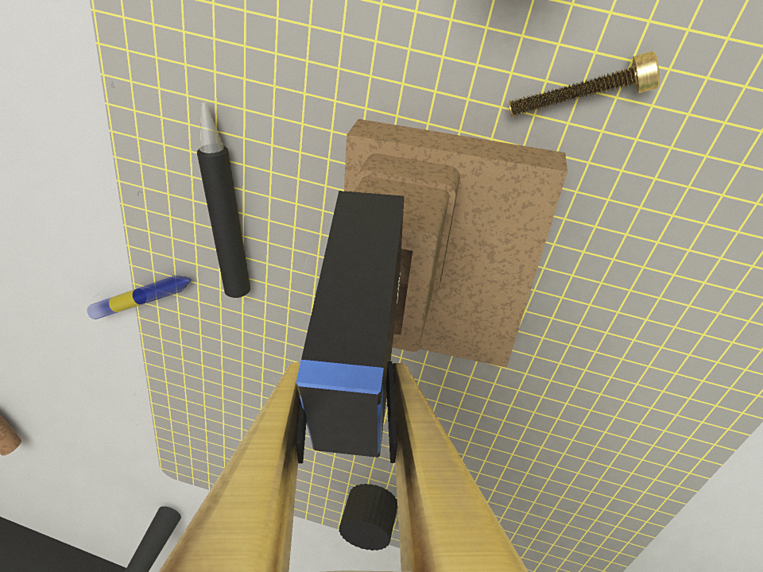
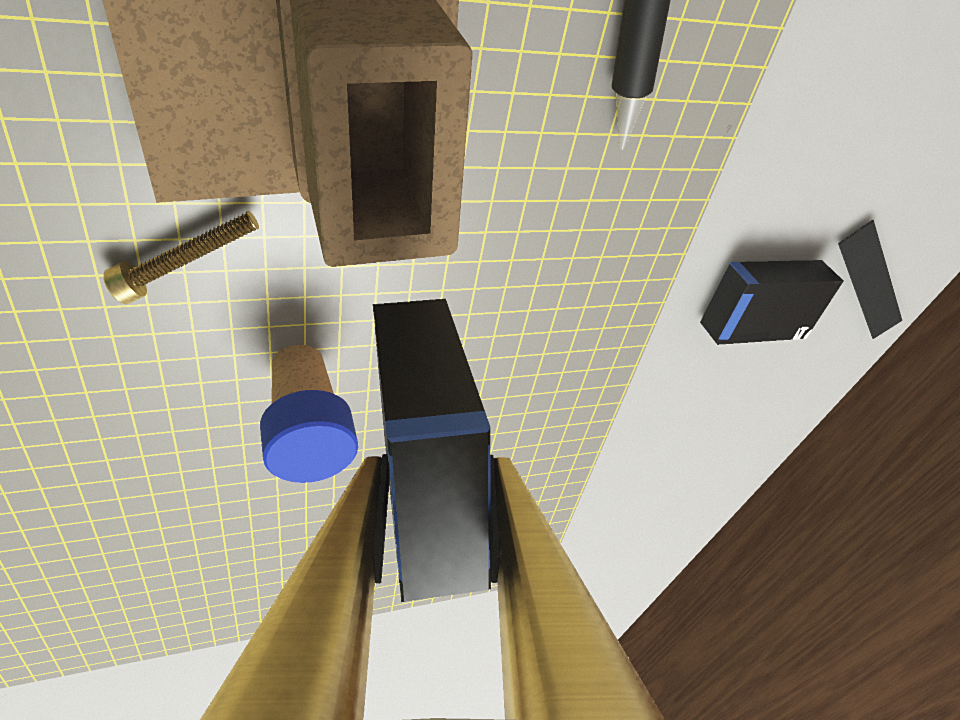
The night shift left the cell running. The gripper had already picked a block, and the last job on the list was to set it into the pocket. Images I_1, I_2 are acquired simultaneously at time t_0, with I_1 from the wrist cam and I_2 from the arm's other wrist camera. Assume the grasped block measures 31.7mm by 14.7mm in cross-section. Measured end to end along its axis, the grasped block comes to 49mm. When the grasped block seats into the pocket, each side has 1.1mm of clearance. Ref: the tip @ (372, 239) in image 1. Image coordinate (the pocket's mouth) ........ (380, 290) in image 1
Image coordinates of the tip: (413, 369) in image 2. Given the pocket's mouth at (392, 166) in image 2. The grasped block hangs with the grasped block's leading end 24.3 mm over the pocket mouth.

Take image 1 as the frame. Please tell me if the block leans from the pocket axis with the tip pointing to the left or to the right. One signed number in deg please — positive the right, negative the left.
-11

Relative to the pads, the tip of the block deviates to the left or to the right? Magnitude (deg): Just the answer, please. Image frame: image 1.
right, 8 degrees

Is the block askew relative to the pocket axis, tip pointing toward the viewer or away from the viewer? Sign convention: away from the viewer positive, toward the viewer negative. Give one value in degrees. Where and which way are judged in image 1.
-14

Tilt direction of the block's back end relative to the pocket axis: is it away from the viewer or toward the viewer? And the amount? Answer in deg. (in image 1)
away, 14 degrees

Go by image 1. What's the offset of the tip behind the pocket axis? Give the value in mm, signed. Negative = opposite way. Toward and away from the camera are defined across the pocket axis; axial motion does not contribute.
-33

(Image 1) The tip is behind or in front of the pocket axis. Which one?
in front

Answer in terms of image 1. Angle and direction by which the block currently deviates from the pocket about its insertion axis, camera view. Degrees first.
2° counterclockwise

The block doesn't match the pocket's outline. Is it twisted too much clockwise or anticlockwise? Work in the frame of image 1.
anticlockwise

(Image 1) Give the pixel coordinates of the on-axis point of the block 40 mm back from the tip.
(348, 386)

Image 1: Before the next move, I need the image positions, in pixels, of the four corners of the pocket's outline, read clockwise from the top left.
(357, 240), (412, 250), (400, 335), (352, 324)

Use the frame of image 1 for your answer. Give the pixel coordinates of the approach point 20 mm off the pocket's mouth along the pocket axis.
(365, 330)

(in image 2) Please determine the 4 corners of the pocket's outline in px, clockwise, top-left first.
(346, 83), (437, 80), (430, 233), (354, 240)

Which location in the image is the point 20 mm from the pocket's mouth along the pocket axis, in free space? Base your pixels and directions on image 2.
(414, 219)

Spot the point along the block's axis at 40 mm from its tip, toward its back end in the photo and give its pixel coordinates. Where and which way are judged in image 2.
(436, 487)

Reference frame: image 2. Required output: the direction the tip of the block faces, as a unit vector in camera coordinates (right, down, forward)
[-0.18, -0.46, 0.87]

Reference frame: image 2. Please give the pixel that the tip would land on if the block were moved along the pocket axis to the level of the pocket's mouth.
(390, 298)

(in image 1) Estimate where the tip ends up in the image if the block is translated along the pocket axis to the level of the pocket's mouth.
(392, 195)
